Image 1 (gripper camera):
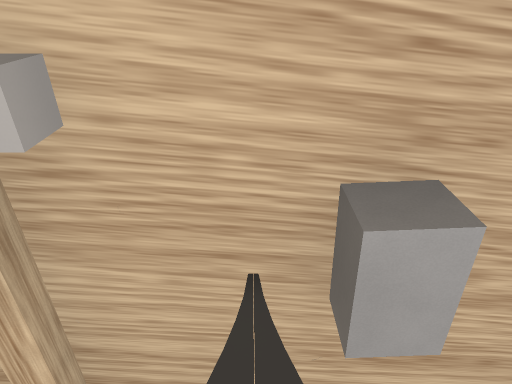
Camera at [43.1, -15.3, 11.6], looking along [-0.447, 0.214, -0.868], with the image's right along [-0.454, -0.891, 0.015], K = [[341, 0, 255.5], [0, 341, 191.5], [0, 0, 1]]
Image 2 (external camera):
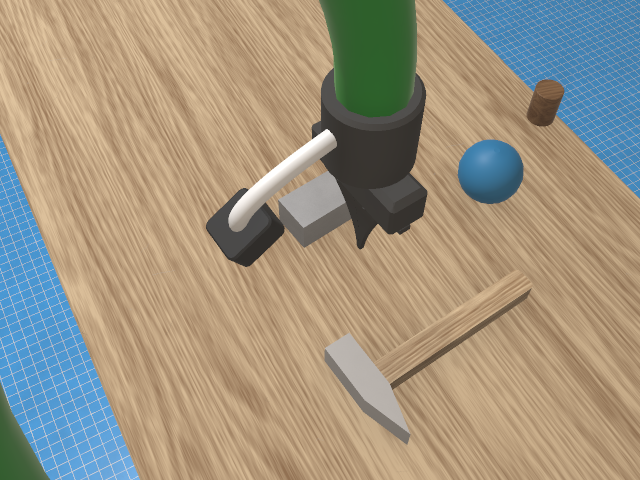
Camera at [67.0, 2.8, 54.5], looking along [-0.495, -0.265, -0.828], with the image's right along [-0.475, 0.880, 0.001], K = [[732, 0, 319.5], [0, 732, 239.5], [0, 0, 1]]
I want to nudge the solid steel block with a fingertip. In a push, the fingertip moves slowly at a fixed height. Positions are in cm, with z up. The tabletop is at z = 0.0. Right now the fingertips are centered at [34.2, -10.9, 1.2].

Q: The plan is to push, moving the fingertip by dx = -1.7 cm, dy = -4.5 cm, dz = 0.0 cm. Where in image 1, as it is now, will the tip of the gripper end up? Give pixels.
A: [371, 265]

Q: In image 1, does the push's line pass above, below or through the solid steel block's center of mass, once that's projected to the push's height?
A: Through it

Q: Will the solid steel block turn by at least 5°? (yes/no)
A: no

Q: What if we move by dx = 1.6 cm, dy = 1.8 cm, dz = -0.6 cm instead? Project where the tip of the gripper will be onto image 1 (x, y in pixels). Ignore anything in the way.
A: [196, 256]

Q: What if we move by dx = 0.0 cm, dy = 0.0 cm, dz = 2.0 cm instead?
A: [253, 316]
